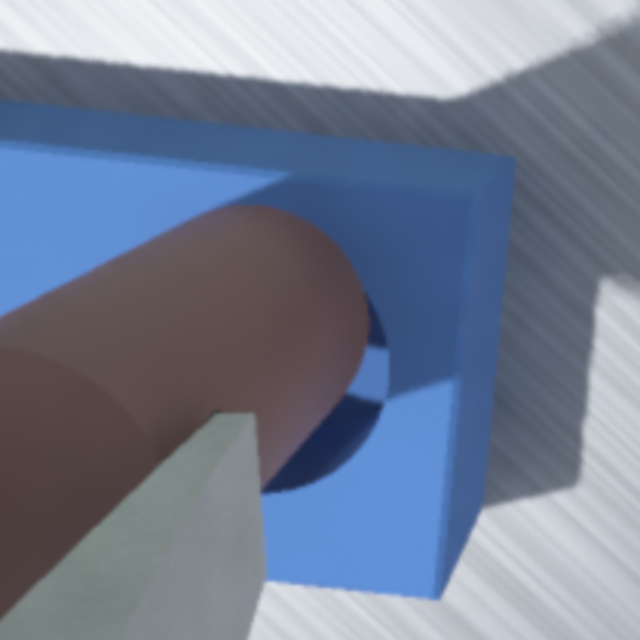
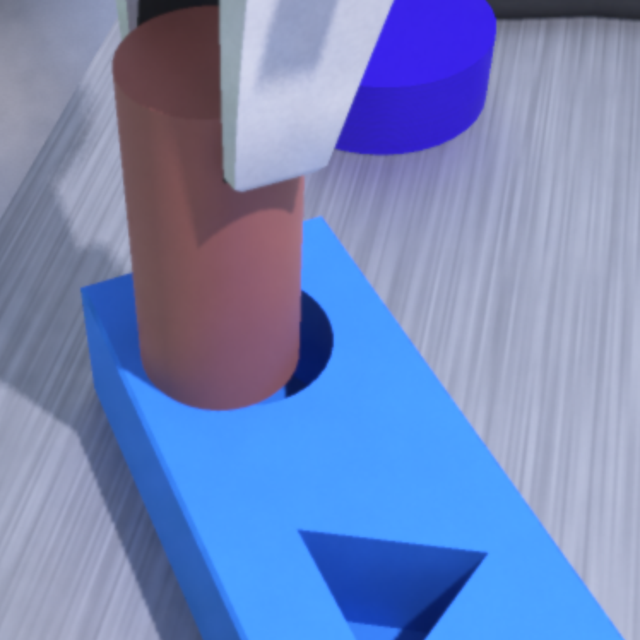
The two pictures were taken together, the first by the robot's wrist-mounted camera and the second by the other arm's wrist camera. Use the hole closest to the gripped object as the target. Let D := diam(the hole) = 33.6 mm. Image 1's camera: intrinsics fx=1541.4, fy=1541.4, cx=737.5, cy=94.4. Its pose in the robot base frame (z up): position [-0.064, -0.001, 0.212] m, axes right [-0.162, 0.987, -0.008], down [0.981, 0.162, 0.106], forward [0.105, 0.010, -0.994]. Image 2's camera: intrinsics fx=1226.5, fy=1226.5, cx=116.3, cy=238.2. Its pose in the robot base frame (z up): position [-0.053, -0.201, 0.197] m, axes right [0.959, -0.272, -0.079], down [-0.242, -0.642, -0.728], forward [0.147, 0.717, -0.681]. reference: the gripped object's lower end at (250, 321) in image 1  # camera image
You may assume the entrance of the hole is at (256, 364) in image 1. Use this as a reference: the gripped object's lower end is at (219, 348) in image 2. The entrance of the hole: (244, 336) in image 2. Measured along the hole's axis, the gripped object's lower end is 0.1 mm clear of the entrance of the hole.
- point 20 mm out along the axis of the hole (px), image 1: (199, 414)
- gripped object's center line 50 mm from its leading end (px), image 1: (76, 457)
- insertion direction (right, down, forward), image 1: [0.01, -0.11, 0.99]
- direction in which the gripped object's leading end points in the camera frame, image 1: [0.01, -0.11, 0.99]
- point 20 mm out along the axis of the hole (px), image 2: (243, 261)
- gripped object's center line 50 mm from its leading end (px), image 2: (212, 140)
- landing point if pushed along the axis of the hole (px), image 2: (219, 349)
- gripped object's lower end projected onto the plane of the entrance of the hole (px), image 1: (250, 321)

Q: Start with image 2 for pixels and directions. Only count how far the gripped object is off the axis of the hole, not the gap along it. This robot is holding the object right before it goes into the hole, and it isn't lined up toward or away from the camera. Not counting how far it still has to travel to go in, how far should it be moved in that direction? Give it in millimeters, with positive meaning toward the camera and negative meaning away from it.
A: -3.1 mm

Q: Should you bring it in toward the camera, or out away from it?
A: Out away from it

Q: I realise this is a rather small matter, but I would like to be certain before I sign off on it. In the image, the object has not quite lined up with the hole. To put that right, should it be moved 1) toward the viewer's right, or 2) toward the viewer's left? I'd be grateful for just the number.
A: 1

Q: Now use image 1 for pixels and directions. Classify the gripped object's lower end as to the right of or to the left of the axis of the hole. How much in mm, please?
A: left, 0.5 mm
